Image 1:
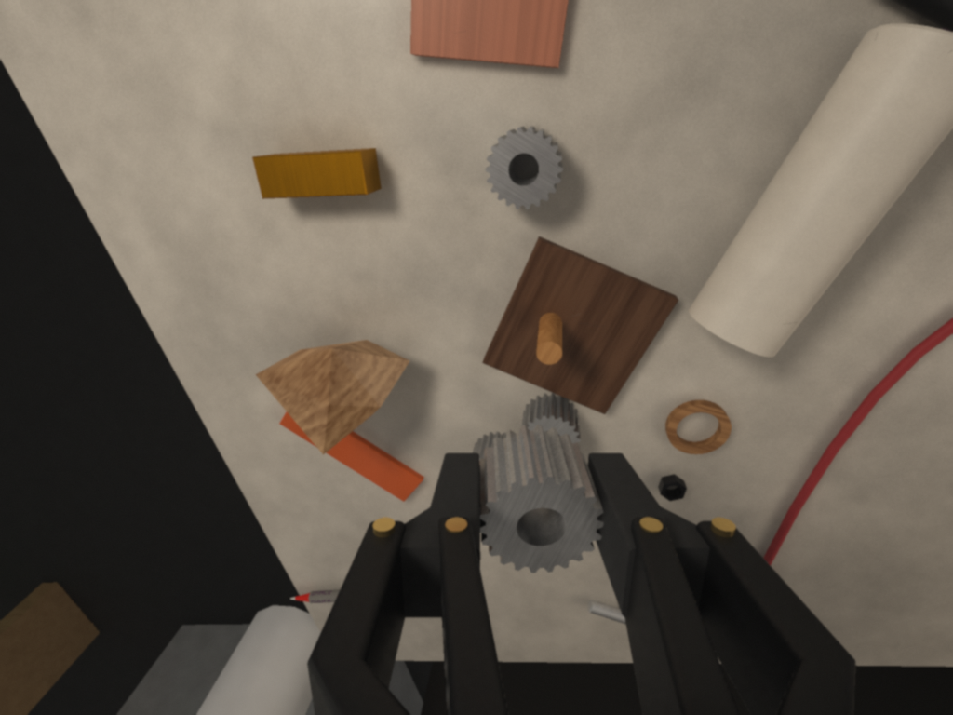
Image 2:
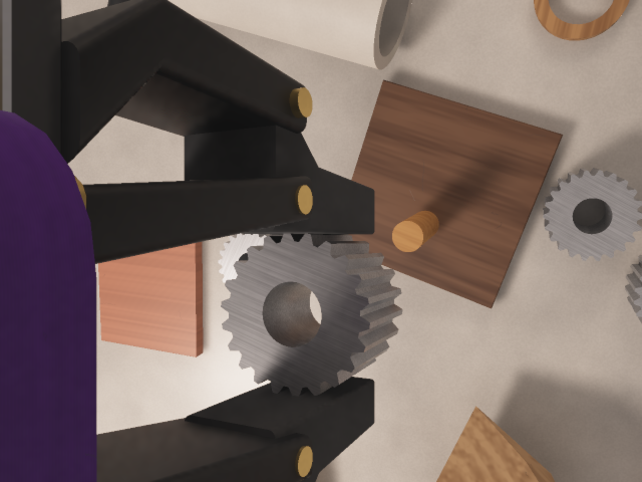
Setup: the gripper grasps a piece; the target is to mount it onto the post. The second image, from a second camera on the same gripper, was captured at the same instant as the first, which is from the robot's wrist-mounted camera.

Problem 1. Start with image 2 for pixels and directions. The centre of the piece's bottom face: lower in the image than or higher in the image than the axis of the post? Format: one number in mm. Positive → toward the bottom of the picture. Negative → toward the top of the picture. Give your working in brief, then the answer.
Leading end at (334, 302), post at (407, 236)
Gap along the axis ≈ 78.0 mm
Pushed straight on, it lands at (407, 246)
Its miss has a component of 9.7 px toward the bottom of the picture
Scale that way ≈ 2.84 px/mm
Offset = 9.7 / 2.84 = 3.4 mm
Answer: 3.4
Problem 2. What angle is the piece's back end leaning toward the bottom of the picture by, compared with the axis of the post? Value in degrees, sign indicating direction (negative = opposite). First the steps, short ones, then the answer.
Leading end at (334, 302)
20 mm back along its center line: (296, 313)
If it were straight, that would be at (300, 329)
The difference has a component of 15.1 px toward the top of the picture
At about 5.03 px/mm, that's 15.1 / 5.03 = 3.0 mm
Its back end leans asin(3.0 / 20) = 9° that way, so its leading end points toward the bottom of the picture
Answer: -9
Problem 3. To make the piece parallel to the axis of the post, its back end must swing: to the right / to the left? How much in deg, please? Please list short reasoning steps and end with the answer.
Leading end at (334, 302)
20 mm back along its center line: (296, 313)
If it were straight, that would be at (300, 329)
The difference has a component of 4.8 px to the left
At about 4.85 px/mm, that's 4.8 / 4.85 = 1.0 mm
Its back end leans asin(1.0 / 20) = 3° that way, so its leading end points to the right
Answer: right, 3 degrees
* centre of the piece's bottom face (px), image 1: (531, 470)
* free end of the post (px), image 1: (549, 353)
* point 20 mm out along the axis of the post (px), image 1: (548, 375)
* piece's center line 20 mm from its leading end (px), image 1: (540, 520)
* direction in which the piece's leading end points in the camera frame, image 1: [0.00, -0.42, 0.91]
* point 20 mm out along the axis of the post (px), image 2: (394, 245)
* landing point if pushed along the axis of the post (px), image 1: (541, 352)
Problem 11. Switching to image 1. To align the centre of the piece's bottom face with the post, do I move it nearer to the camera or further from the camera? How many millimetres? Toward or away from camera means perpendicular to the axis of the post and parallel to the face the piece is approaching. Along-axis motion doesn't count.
further, 0.1 mm
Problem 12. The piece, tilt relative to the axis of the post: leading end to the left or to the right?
left
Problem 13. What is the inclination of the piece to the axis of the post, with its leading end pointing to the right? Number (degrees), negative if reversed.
-9
